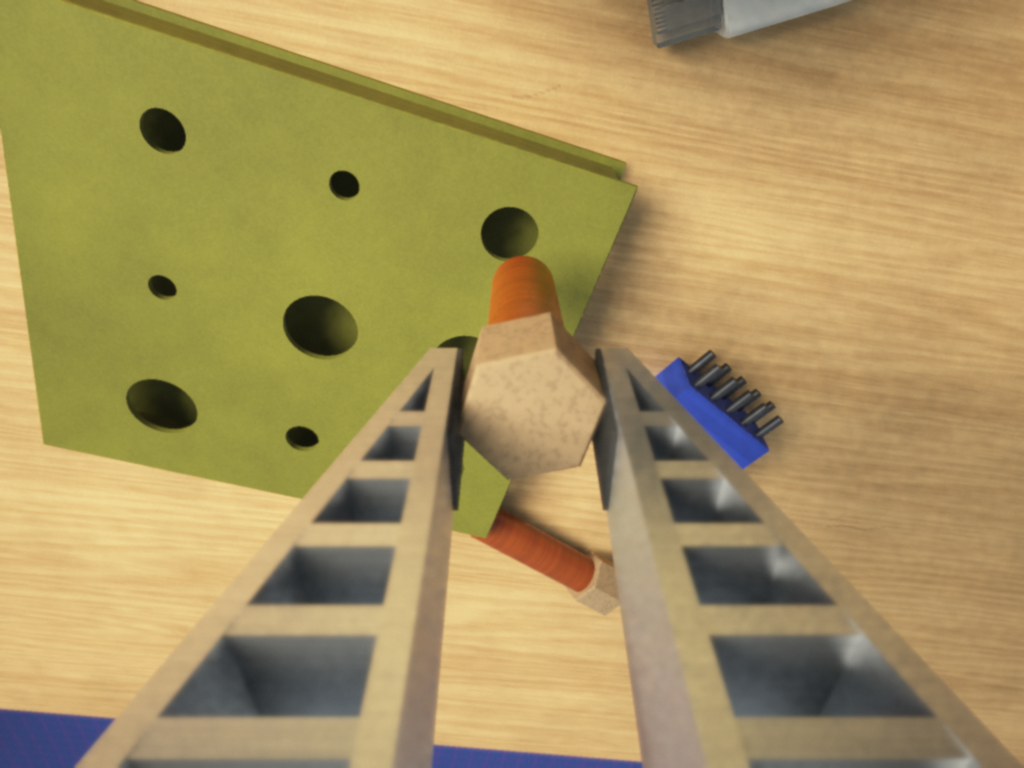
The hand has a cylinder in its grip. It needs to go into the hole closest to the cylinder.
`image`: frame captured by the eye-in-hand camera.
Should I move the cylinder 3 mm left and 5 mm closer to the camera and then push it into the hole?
No. Swing the cylinder's tail end 11.2 degrees farther from the camera, pivoting on its tip. Then make that move, and slide it straight in.
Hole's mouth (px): [509, 235]
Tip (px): [523, 286]
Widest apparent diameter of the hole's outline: 58 px
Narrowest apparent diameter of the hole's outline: 55 px
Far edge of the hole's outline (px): [510, 261]
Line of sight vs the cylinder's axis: 15.6 degrees
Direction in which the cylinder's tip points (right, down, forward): [0.00, -0.41, 0.91]
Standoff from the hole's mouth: 20 mm
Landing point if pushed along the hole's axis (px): [522, 251]
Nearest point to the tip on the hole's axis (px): [509, 268]
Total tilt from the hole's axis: 11.2 degrees
